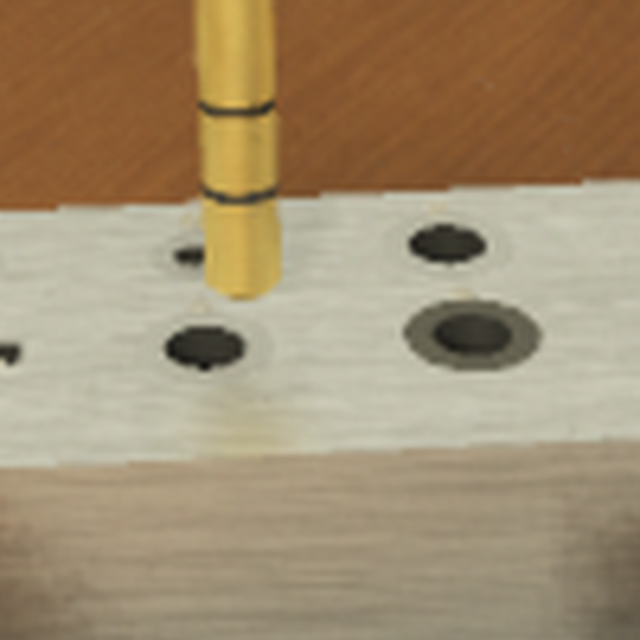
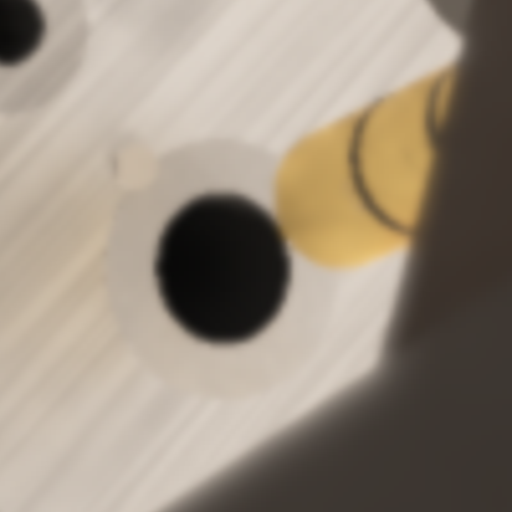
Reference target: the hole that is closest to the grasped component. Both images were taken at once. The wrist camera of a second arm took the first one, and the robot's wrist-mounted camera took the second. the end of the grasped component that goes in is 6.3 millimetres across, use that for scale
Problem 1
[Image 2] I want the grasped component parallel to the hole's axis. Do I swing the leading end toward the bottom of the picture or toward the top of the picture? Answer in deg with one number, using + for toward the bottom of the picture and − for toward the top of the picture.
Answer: -4

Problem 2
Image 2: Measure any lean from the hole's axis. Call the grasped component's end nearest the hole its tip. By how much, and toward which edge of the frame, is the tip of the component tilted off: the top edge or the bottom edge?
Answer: 4° toward the bottom edge

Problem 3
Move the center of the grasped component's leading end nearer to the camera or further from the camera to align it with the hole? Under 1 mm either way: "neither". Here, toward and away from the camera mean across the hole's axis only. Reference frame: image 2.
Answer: Nearer
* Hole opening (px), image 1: [205, 347]
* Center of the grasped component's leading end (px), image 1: [243, 288]
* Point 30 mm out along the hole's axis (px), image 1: [193, 24]
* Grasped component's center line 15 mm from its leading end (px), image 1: [237, 121]
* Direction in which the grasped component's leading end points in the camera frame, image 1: [0.06, 0.96, 0.29]
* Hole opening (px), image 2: [223, 268]
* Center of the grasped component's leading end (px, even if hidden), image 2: [329, 202]
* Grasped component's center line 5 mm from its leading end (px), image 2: [376, 180]
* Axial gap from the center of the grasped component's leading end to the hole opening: 5.6 mm
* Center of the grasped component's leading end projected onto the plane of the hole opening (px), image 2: [272, 219]
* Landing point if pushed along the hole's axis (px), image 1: [245, 347]

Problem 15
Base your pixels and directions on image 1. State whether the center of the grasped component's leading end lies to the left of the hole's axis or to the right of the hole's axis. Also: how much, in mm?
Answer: 3.4 mm right
